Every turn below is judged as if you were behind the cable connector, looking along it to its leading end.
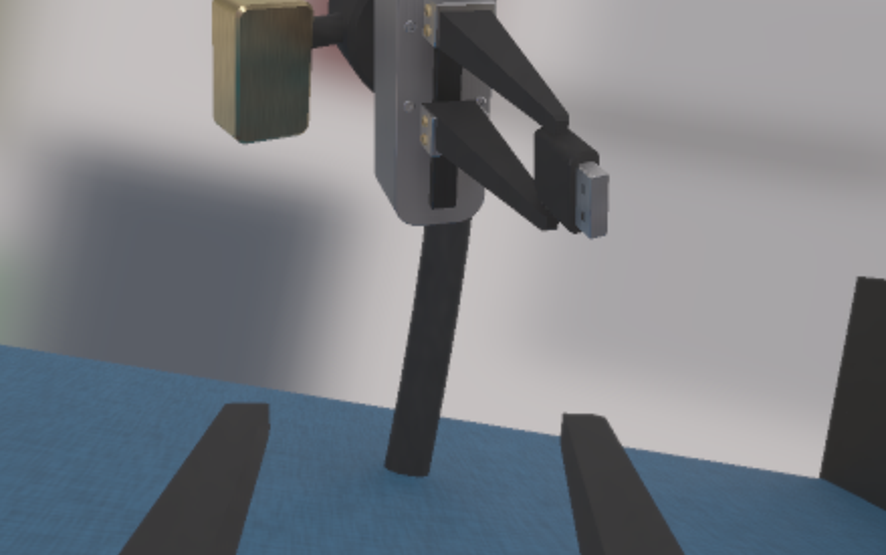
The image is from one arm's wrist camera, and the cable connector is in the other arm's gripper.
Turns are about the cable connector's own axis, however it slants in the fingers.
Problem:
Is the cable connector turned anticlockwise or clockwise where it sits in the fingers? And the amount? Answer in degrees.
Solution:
Clockwise, 6 degrees
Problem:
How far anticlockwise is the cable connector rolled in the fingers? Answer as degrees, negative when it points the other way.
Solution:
-6
